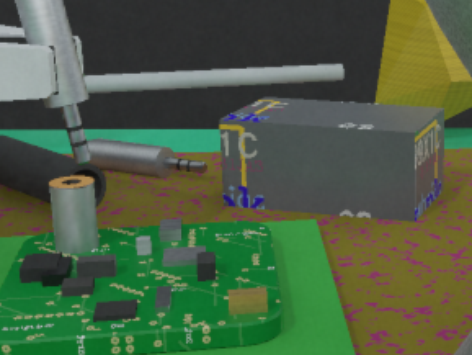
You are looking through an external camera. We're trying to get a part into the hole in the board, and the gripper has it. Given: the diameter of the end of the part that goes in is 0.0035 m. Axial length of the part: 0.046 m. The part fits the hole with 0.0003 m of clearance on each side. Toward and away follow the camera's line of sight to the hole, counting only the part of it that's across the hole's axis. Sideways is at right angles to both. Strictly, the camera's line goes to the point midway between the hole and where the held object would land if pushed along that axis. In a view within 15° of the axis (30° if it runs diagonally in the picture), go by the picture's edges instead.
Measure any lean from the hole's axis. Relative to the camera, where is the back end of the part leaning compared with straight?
Away from the camera
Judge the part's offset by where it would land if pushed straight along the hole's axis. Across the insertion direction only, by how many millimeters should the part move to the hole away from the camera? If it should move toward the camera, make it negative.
-6 mm
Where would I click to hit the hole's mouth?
(71, 182)
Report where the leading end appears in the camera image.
(84, 163)
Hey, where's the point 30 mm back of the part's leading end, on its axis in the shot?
(47, 30)
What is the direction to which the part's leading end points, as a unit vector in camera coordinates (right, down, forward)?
[0.17, 0.95, 0.25]
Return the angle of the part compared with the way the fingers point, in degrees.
79°
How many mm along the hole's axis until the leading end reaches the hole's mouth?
3 mm
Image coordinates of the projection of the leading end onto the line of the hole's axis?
(70, 170)
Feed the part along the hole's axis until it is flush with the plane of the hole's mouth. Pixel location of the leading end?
(85, 174)
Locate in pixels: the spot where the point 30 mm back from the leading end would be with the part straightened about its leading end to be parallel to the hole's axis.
(72, 29)
